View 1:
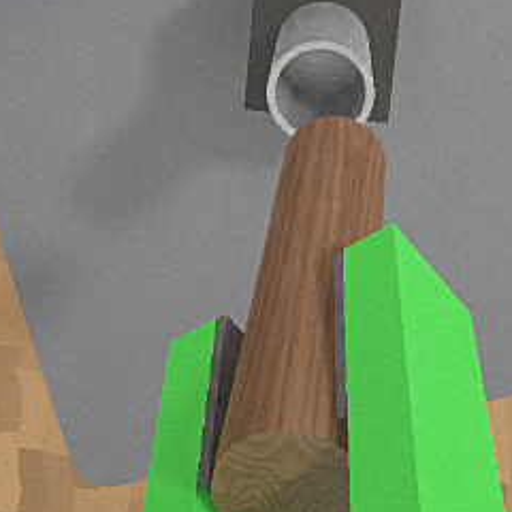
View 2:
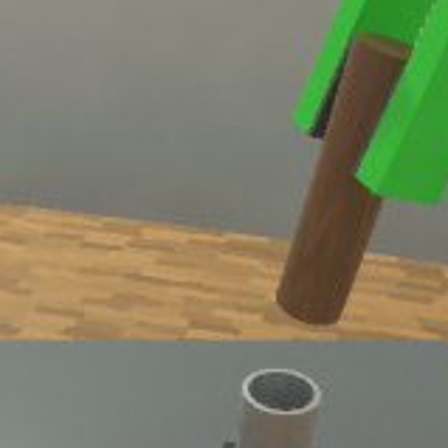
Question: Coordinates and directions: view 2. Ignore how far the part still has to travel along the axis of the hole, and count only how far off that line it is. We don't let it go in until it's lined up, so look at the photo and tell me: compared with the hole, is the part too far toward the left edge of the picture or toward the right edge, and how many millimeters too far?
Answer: Toward the right edge, 4.6 mm
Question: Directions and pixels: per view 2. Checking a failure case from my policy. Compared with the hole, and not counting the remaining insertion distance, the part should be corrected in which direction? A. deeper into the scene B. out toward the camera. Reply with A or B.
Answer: B
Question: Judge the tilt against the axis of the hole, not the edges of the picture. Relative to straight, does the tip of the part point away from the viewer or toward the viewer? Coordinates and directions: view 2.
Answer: away
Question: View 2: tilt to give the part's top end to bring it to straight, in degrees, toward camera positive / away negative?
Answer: -4.0°
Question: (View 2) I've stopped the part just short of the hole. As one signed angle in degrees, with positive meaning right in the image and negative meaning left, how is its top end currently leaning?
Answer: 9.4°
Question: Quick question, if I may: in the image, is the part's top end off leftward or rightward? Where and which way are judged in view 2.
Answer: It is off 9.4° rightward.
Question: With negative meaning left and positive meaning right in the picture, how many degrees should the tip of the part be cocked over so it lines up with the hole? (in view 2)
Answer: 9.4°
